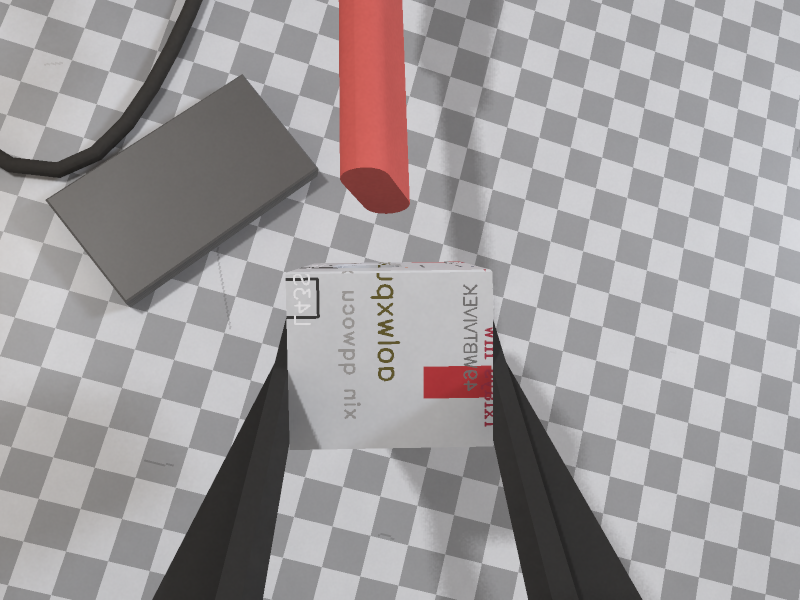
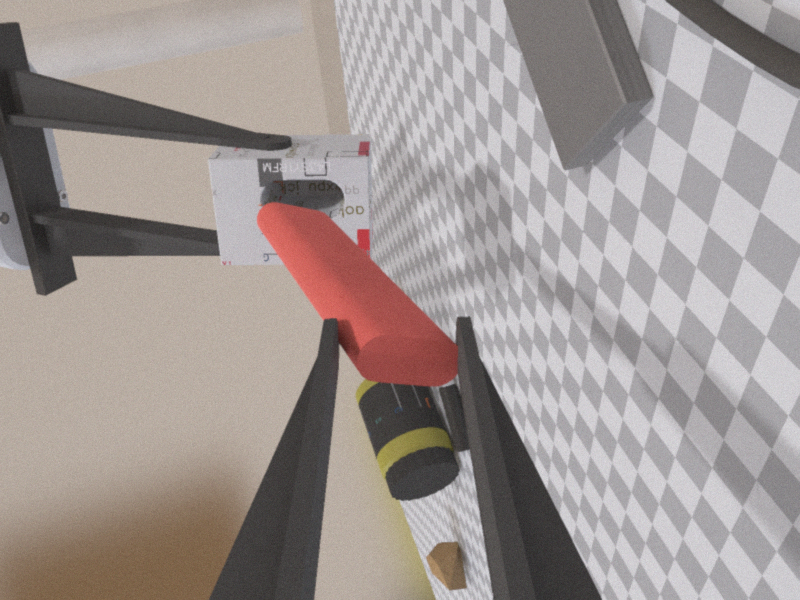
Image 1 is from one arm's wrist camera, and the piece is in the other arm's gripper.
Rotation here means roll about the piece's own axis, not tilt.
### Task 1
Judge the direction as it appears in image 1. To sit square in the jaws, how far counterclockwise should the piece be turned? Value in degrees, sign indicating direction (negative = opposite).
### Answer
-18.6
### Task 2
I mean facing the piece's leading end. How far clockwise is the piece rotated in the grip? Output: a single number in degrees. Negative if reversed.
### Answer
-18.6
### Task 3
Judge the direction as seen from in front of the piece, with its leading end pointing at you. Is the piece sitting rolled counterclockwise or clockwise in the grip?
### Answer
counterclockwise
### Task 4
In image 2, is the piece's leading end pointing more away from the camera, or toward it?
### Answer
away
